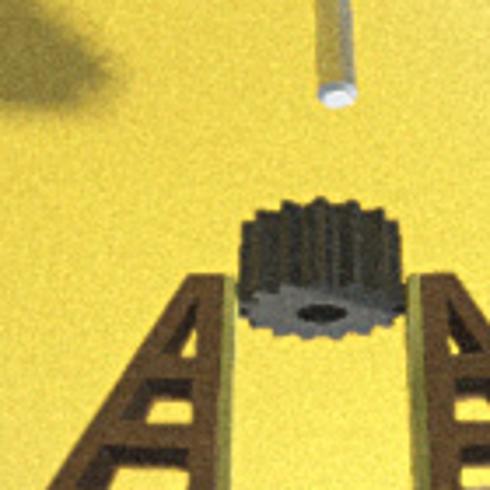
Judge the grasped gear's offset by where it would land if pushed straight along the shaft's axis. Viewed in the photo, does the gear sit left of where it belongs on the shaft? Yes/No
Yes

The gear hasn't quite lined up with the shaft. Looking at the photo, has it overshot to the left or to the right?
It has overshot to the left.

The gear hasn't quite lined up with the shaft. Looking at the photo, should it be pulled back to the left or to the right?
It should be pulled back to the right.

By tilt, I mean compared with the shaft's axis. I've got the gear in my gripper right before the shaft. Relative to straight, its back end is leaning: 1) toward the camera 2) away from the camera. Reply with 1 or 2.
2
